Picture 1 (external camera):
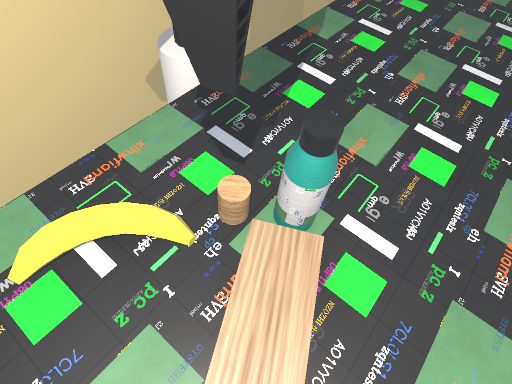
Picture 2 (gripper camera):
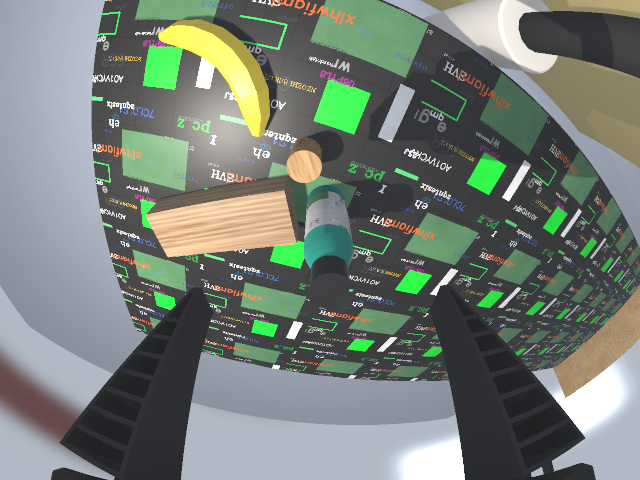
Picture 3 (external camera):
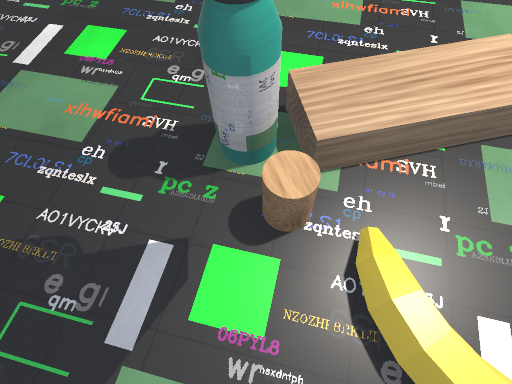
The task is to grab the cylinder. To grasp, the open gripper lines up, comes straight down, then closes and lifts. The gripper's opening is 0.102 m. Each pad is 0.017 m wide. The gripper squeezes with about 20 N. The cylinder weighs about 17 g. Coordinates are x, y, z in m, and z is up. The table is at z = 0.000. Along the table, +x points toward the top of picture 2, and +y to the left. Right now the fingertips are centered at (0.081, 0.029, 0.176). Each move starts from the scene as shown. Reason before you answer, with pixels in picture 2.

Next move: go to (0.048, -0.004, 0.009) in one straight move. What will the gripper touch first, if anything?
Path of the gripper's tip: (321, 303) to (352, 191)
Height above the table: 0.176 m to 0.009 m
After 0.142 m, the body of the gripper hits the bottle at (330, 273).
Answer: The bottle

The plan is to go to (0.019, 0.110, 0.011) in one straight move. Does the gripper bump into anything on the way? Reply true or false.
Path of the gripper's tip: (321, 303) to (245, 217)
Height above the table: 0.176 m to 0.011 m
After 0.089 m, a finger hits the bottle at (343, 276).
Answer: true

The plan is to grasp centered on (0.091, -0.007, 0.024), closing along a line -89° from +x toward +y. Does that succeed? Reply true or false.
Open fingertips: (302, 157) and (413, 159)
Their height above the table: 0.024 m
Way in: a finger hits the cylinder at (301, 173).
Answer: false

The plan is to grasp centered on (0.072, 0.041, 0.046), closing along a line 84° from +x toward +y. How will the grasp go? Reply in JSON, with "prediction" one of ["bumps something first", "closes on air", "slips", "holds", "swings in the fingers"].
Open fingertips: (245, 181) and (364, 191)
Their height above the table: 0.046 m
Way in: clear.
Between the pads: nothing. They close 0.006 m short of it.
Answer: {"prediction": "closes on air"}

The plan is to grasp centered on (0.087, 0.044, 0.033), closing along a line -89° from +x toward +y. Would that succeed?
Open fingertips: (245, 167) and (361, 163)
Their height above the table: 0.033 m
Way in: clear.
The fingers overlap it by 0.007 m from their tips.
Width at the pads: 0.029 m
Once gripped, the pads press on it head-on.
Weight: about 17 g
Center of mass: (305, 159), 0.000 m horizontally from the middle of where it's gripped
The pads can hold that.
Answer: Yes

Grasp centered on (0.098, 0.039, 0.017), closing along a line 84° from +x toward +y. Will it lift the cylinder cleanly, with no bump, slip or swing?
Open fingertips: (252, 142) and (364, 152)
Their height above the table: 0.017 m
Way in: clear.
The fingers overlap it by 0.023 m from their tips.
Width at the pads: 0.028 m
Once gripped, the pads press on it about 15° from head-on.
Weight: about 17 g
Center of mass: (305, 159), 0.010 m horizontally from the middle of where it's gripped
The pads can hold that.
Answer: Yes

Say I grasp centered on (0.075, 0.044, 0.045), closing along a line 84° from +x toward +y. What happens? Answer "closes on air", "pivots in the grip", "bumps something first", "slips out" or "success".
Open fingertips: (242, 179) and (360, 188)
Their height above the table: 0.045 m
Way in: clear.
Between the pads: nothing. They close 0.005 m short of it.
Answer: closes on air
